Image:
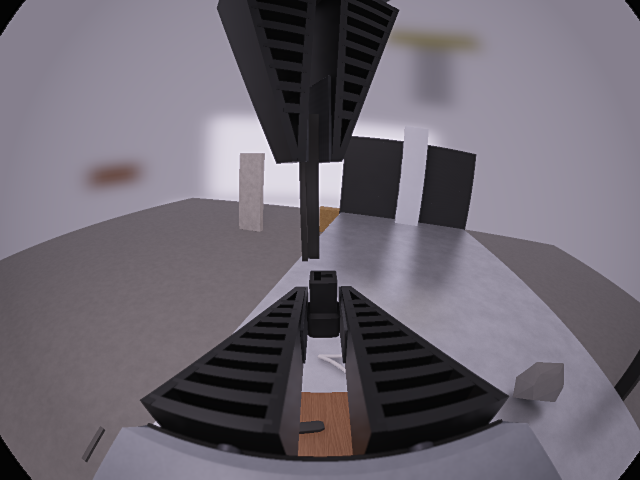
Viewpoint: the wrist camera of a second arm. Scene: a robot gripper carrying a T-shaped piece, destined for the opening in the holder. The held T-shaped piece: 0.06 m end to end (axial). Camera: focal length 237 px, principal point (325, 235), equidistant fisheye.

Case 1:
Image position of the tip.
(311, 257)
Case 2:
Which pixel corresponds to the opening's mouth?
(323, 275)
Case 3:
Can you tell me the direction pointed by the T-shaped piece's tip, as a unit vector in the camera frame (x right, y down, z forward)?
[0.00, 0.93, 0.37]
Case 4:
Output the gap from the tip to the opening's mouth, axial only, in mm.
5.0 mm
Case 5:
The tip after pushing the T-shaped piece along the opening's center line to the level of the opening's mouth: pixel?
(311, 267)
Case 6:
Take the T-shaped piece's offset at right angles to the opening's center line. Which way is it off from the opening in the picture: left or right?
Left
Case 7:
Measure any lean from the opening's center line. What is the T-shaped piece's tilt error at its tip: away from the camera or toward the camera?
The tip is off by 4.2° away from the camera.
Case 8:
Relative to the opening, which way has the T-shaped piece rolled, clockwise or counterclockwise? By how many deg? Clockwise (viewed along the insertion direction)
Hard to tell from this view: probably between 8.0 degrees clockwise and 20.0 degrees counterclockwise. I'd look again from closer, or from another side.
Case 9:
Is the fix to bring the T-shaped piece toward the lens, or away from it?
Toward the lens, 8.2 mm.
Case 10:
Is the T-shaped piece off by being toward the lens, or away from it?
Away from the lens, 8.2 mm.
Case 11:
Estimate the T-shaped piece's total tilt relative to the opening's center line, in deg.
4.2 degrees
